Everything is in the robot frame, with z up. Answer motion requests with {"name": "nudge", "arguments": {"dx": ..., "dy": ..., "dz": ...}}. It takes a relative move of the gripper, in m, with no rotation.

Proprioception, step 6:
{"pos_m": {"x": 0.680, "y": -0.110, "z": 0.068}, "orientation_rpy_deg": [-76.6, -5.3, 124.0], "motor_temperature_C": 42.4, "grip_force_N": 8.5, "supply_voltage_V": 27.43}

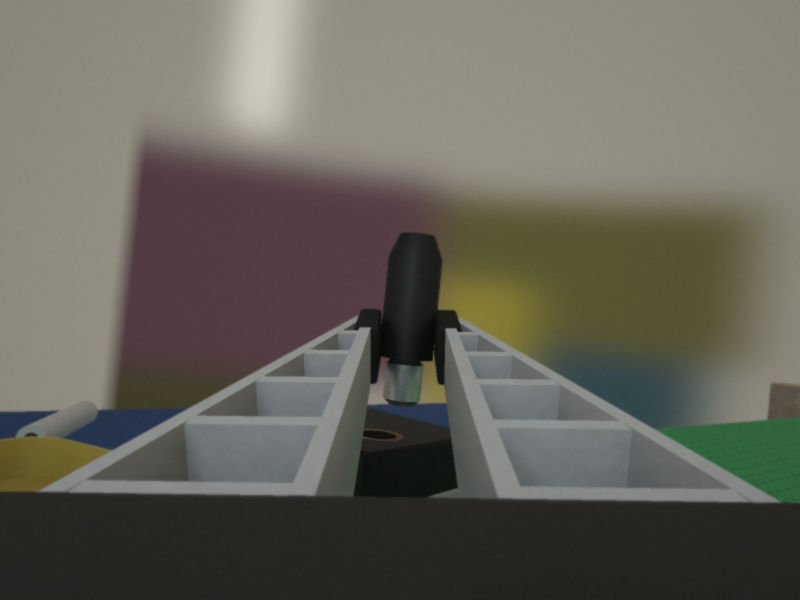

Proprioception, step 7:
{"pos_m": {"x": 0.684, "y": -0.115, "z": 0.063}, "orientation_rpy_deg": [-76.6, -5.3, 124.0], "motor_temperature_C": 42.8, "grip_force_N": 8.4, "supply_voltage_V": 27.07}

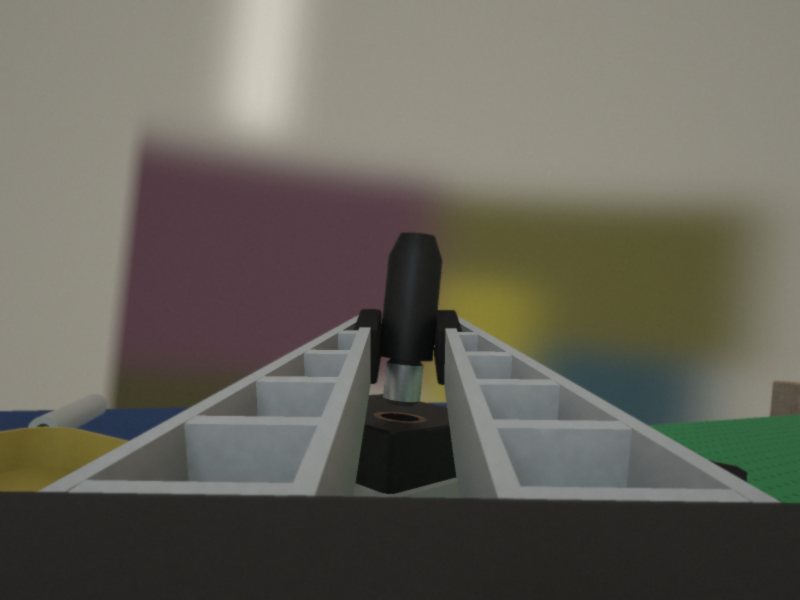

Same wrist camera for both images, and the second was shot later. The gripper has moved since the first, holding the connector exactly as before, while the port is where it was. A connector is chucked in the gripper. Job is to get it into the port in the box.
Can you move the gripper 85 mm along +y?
{"name": "nudge", "arguments": {"dx": 0.000, "dy": 0.085, "dz": 0.000}}
